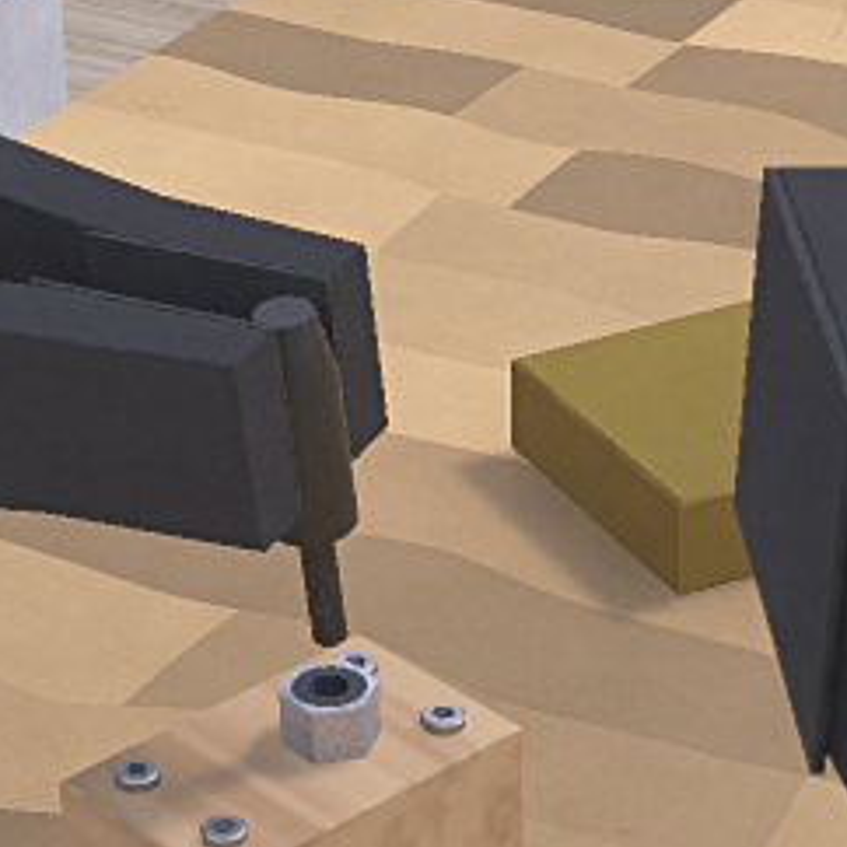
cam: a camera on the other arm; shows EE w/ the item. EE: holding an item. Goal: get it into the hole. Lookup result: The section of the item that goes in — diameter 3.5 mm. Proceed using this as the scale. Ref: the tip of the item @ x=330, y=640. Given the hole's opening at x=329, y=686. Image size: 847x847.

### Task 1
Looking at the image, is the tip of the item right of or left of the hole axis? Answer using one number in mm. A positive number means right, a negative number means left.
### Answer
0.3
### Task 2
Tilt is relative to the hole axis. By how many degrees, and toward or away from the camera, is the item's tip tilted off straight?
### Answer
4 degrees, away from the camera.
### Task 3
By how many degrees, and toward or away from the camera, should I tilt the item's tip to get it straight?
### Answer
4 degrees, toward the camera.
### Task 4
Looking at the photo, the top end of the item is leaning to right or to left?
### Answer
left
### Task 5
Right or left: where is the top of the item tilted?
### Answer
left
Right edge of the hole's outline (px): x=349, y=685
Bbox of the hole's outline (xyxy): [308, 675, 349, 697]
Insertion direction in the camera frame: [0.04, 0.86, 0.51]
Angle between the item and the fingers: 90°
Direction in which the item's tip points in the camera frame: [0.12, 0.82, 0.56]
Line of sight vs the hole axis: 57°
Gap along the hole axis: 5.0 mm
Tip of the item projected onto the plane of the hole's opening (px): x=332, y=683
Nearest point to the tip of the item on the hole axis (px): x=327, y=643
